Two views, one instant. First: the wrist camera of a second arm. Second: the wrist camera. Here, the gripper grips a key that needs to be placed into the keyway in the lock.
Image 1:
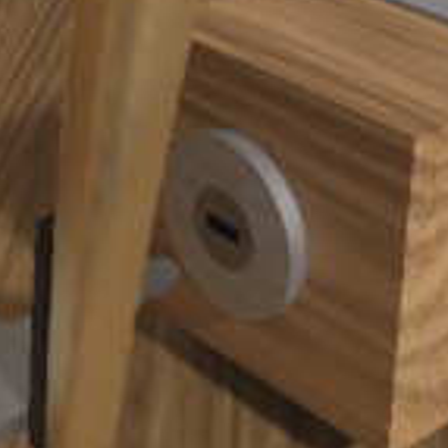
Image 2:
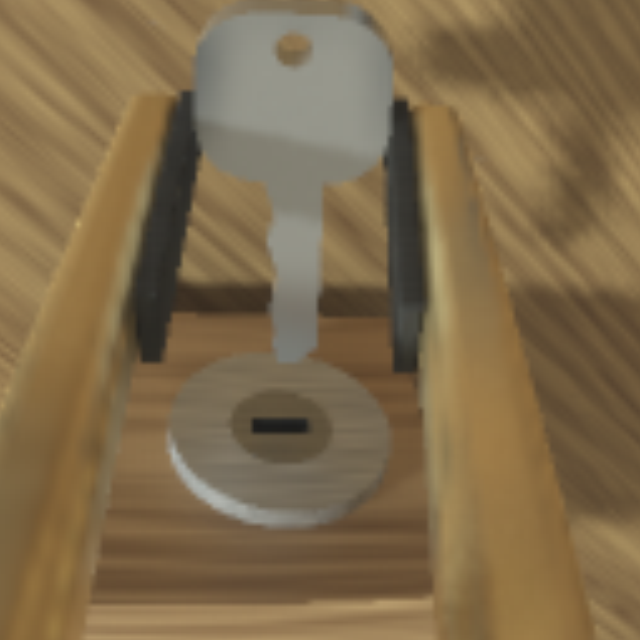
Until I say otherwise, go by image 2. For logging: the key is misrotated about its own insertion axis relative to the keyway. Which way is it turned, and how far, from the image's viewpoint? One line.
clockwise 9 degrees
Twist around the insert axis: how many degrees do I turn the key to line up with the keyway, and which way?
9°, counterclockwise
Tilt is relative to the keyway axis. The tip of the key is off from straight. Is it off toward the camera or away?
away
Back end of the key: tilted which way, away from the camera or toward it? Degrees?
Toward the camera, 3°
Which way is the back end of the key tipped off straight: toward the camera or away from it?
The back end is tipped toward the camera.
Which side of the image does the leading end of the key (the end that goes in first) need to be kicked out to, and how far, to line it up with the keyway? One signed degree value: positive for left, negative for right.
6°
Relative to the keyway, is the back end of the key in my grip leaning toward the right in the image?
No
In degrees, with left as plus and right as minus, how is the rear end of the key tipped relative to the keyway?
+6°
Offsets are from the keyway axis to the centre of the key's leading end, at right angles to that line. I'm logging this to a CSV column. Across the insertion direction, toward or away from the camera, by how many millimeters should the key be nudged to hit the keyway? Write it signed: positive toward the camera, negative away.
2.9
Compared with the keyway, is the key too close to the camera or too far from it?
Too far
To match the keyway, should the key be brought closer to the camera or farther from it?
Closer
